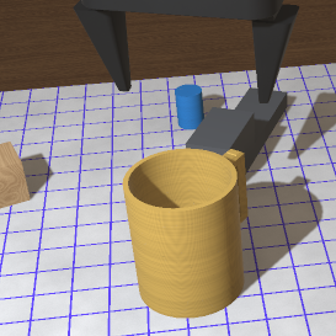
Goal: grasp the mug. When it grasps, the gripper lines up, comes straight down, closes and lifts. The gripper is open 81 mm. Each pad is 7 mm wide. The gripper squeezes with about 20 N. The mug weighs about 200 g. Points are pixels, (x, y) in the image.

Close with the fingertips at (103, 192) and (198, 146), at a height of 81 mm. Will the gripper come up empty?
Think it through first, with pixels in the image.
Way in: clear.
The fingers overlap it by 8 mm from their tips.
They only catch its edge, so the first finger pushes it aside.
Answer: Yes.
